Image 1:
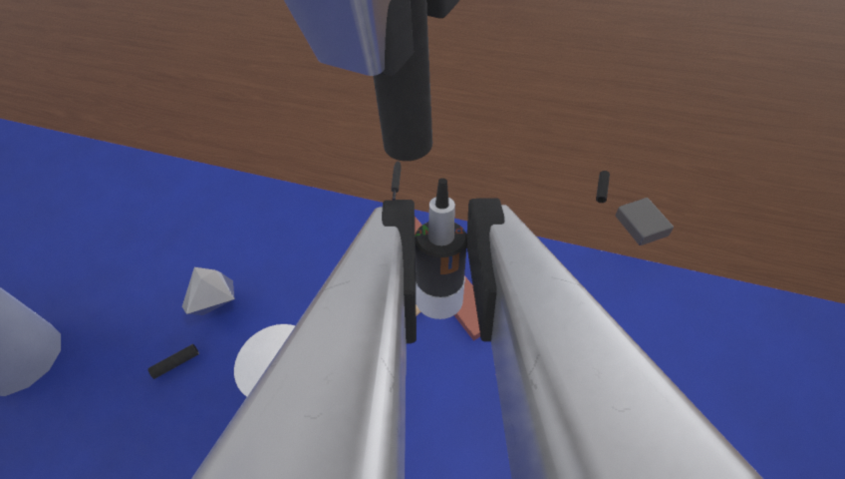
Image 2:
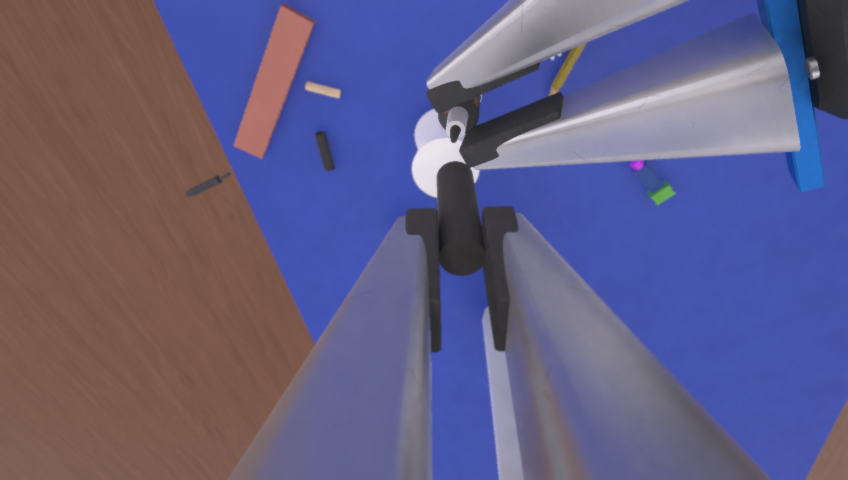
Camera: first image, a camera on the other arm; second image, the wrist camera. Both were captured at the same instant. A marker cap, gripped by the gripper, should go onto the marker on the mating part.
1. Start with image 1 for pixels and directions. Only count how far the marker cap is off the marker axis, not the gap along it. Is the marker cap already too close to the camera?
No
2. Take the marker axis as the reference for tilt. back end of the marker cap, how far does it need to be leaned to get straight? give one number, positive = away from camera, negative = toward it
+7°
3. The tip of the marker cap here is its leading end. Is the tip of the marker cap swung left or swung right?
It's swung right.
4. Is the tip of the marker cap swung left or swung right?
It's swung right.
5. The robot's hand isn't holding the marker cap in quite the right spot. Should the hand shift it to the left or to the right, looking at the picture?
It should shift it to the right.
